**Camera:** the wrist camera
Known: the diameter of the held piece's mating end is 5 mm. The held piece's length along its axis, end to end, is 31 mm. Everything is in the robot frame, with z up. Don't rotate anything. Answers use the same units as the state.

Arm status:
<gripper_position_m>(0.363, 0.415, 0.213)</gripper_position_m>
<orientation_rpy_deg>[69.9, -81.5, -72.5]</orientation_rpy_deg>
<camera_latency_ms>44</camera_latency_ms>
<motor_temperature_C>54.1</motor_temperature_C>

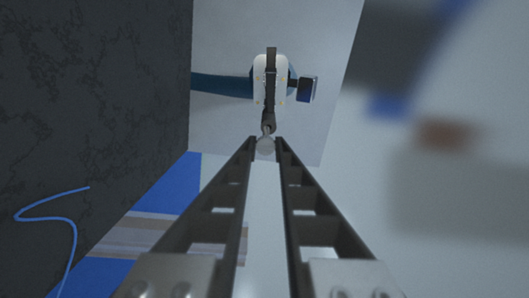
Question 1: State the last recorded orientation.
[69.9, -81.5, -72.5]
